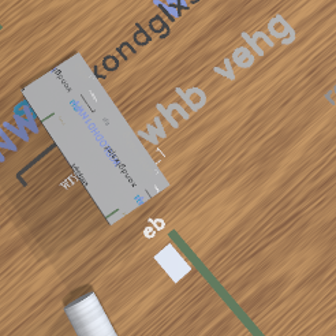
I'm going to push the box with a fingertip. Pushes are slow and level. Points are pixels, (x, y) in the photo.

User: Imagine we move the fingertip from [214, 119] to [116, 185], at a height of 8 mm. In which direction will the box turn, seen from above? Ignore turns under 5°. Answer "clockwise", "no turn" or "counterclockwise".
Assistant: clockwise
